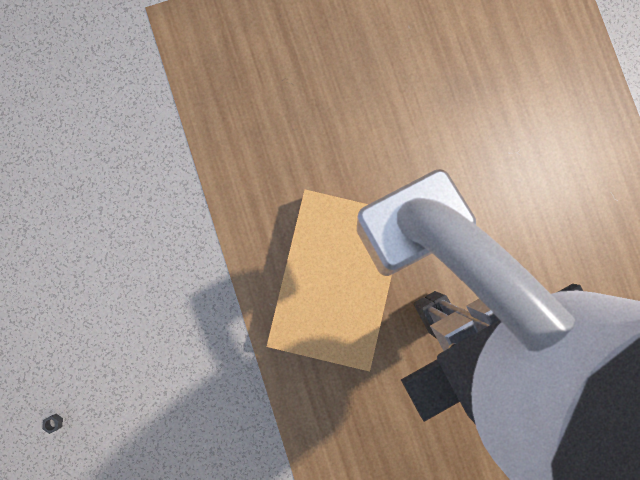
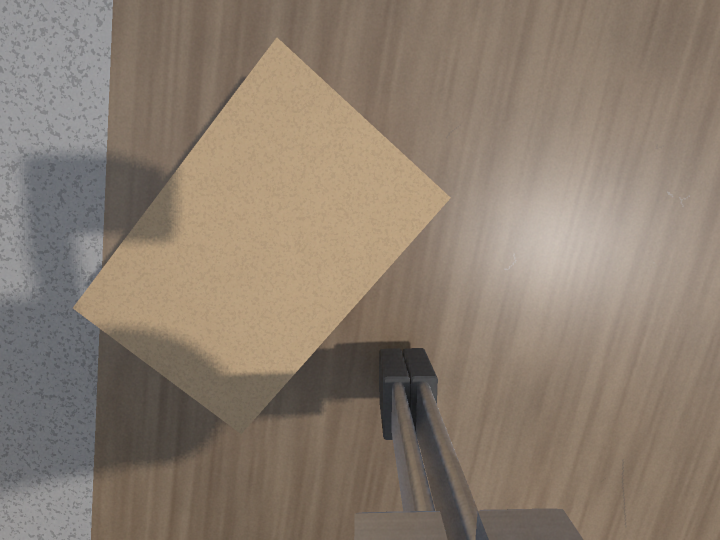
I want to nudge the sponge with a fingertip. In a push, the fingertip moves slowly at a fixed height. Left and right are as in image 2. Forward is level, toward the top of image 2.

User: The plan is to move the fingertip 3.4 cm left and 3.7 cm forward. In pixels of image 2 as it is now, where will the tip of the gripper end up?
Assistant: [308, 279]

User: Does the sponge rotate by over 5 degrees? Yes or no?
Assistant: No
